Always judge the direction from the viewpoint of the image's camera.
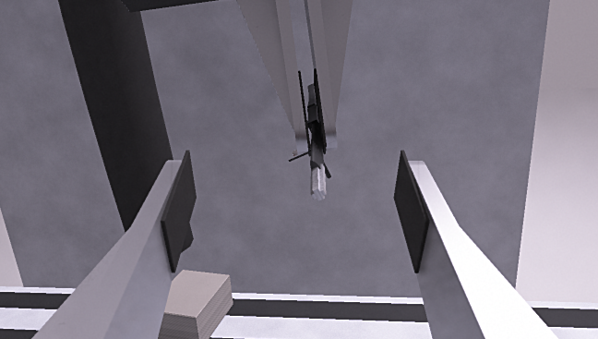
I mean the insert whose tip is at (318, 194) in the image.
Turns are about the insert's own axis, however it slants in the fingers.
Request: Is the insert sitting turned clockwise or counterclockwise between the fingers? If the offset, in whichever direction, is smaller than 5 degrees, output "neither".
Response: counterclockwise
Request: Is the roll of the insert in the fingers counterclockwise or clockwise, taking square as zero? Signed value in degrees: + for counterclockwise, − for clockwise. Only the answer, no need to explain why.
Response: 19
